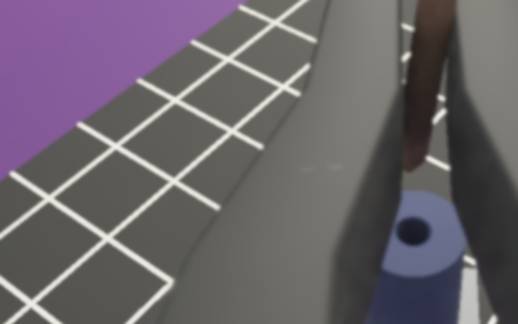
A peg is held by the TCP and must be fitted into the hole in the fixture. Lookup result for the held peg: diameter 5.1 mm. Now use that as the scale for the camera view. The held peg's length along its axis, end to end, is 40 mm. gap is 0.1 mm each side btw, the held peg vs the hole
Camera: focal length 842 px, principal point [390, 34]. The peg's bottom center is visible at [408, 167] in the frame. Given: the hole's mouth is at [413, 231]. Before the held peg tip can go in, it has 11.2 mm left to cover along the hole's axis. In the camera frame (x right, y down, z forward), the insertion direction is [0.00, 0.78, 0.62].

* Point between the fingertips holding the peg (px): [424, 54]
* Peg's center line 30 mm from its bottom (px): [435, 12]
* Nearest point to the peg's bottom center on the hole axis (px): [414, 183]
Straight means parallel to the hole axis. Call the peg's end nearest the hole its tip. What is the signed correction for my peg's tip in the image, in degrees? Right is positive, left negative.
6°
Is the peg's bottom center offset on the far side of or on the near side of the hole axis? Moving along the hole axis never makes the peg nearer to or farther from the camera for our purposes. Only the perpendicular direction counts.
Far side
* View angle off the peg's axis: 42°
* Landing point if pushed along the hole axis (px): [407, 215]
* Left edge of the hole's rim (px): [396, 230]
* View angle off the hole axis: 38°
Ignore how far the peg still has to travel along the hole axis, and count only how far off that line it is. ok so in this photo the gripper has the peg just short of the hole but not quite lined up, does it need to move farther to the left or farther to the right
farther to the right
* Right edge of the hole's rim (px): [430, 231]
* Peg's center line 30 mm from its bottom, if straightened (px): [411, 9]
